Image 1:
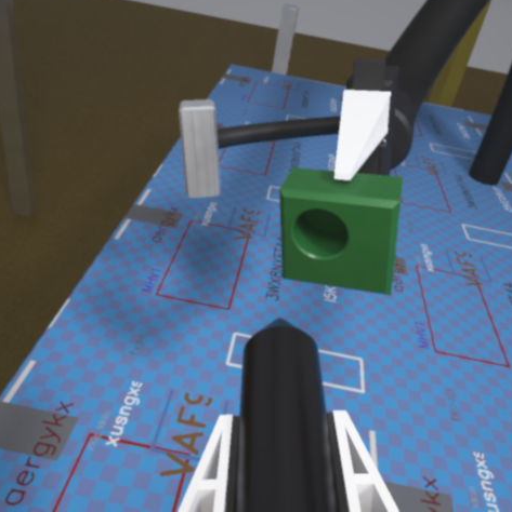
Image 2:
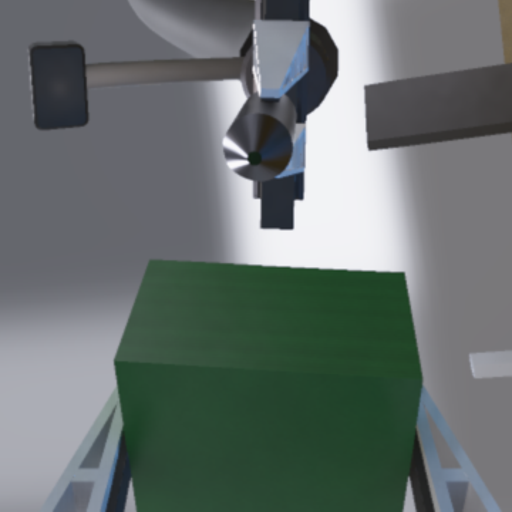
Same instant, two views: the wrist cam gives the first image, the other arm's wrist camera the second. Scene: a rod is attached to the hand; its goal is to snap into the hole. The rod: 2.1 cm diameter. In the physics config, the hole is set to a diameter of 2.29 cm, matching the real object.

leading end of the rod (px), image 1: (279, 323)
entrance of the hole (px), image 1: (319, 234)
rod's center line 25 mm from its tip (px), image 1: (282, 392)
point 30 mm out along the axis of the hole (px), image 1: (302, 278)
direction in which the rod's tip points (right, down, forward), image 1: [-0.02, -0.44, 0.90]
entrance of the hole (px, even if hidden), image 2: (252, 325)
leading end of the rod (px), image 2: (254, 158)
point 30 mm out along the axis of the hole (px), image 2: (264, 227)
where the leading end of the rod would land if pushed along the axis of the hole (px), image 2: (225, 325)
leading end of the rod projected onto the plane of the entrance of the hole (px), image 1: (320, 223)
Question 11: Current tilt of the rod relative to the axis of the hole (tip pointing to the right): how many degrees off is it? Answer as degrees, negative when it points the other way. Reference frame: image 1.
-17
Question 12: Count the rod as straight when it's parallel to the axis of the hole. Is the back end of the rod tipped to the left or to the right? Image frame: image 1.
right
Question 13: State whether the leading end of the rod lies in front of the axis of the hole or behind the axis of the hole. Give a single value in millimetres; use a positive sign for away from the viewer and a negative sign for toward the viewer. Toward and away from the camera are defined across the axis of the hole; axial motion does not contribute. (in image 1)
-5.3
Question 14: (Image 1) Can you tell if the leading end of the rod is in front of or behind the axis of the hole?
in front
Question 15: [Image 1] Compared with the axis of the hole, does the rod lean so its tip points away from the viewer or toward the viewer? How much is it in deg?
away, 6°
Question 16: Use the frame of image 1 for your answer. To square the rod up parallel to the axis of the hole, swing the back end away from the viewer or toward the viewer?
away
